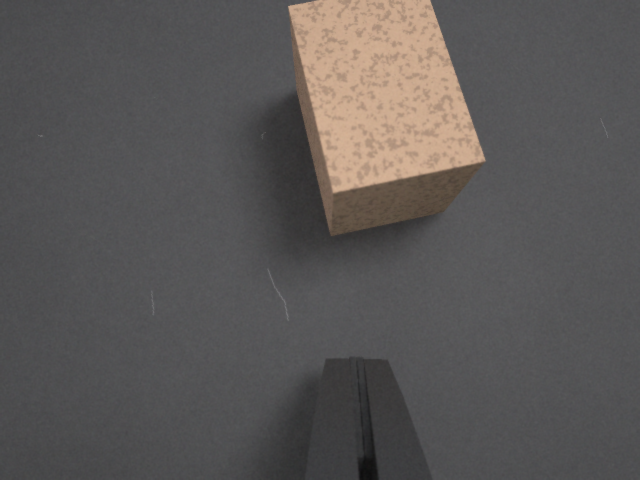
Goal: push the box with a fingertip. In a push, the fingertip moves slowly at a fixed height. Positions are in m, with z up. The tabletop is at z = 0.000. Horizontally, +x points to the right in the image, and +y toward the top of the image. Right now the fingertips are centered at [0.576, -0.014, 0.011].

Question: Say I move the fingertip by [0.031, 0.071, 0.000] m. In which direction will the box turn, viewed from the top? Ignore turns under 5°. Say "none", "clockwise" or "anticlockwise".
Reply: anticlockwise

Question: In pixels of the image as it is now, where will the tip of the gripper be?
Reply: [438, 161]

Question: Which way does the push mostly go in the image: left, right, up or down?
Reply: up

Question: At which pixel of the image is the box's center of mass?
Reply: [373, 118]
